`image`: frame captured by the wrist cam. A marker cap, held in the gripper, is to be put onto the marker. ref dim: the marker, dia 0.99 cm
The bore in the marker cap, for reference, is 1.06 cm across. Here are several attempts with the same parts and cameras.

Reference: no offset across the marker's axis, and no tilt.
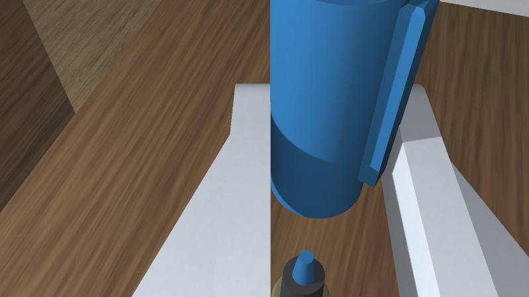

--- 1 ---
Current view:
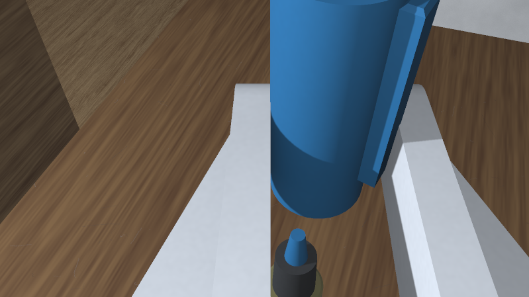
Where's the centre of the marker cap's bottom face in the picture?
[316, 180]

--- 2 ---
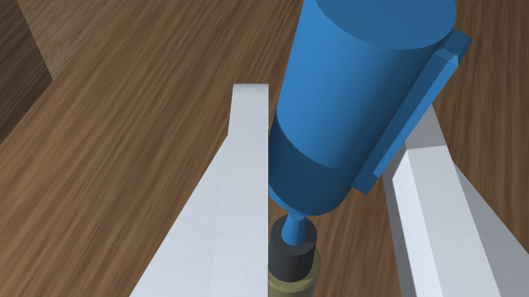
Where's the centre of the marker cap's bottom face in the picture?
[305, 175]

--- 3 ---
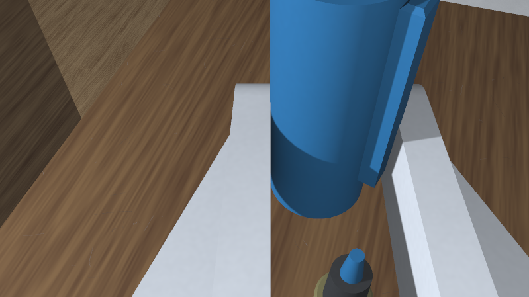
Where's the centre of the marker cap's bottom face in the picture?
[316, 180]

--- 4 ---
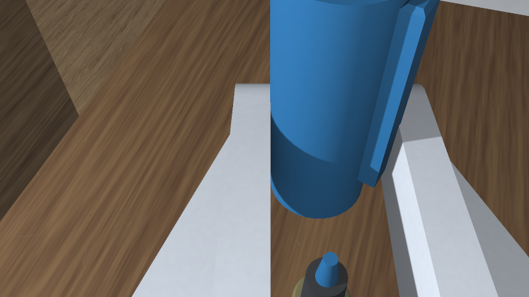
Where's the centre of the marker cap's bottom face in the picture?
[316, 180]

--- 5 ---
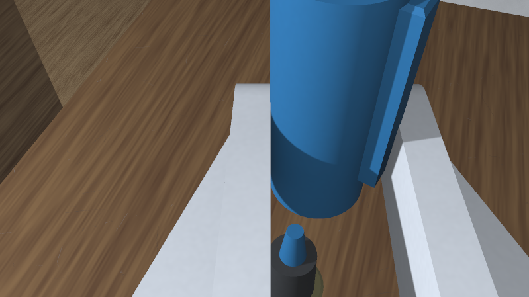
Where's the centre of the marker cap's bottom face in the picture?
[316, 180]

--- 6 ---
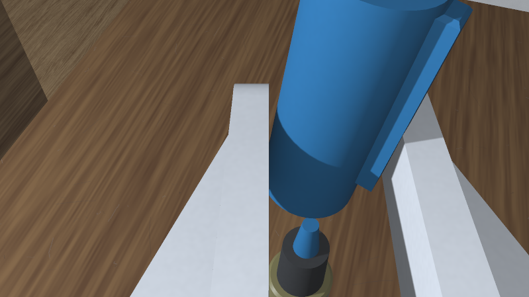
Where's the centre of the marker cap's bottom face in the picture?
[307, 179]

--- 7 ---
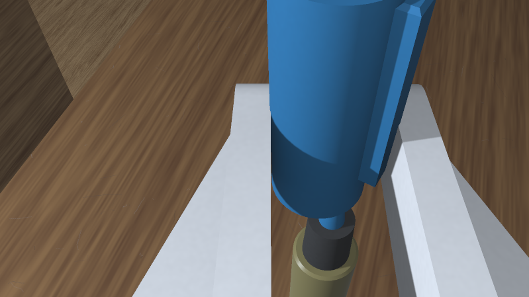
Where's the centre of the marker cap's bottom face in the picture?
[317, 180]
